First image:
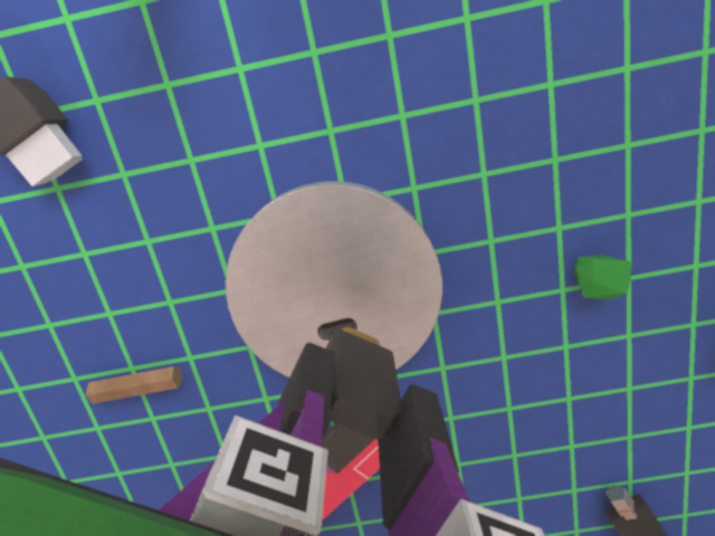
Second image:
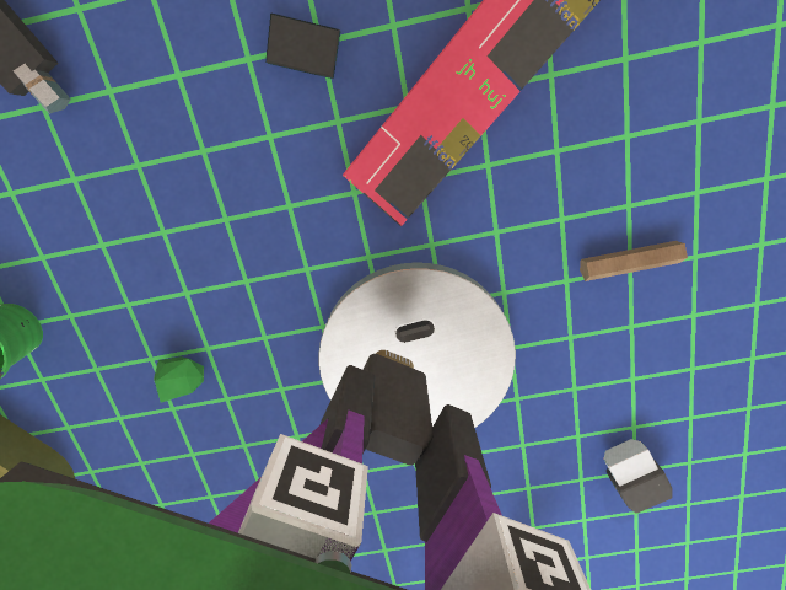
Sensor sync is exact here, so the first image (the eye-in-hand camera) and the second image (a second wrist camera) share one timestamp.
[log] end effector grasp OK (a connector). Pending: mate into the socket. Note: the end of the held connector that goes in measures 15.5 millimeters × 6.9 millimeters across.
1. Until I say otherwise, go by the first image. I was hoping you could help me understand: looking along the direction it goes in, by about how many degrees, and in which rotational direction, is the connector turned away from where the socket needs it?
40° clockwise

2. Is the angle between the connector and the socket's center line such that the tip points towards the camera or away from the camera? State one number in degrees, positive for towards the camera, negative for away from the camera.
-3

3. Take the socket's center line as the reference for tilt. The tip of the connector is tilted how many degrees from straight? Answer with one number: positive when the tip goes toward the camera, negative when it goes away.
-3°

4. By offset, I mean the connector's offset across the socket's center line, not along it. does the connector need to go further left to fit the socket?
yes

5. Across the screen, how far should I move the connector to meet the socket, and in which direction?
8 mm to the left

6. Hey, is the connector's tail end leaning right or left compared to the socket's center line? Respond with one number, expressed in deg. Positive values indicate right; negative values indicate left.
0

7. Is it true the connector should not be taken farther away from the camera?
No

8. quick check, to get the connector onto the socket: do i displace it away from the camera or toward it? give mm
away from the camera, 5 mm
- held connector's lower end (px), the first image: [359, 340]
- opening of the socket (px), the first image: [337, 329]
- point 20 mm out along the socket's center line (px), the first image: [334, 354]
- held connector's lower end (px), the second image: [394, 361]
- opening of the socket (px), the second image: [415, 331]
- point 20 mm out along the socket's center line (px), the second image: [417, 353]
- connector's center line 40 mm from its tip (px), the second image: [393, 432]
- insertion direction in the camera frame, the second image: [0.00, -0.32, 0.95]
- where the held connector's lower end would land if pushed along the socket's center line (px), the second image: [394, 341]
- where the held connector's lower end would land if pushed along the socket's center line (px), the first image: [359, 319]

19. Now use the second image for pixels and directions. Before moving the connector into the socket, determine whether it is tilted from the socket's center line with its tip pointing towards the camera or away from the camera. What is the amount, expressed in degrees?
towards, 3°
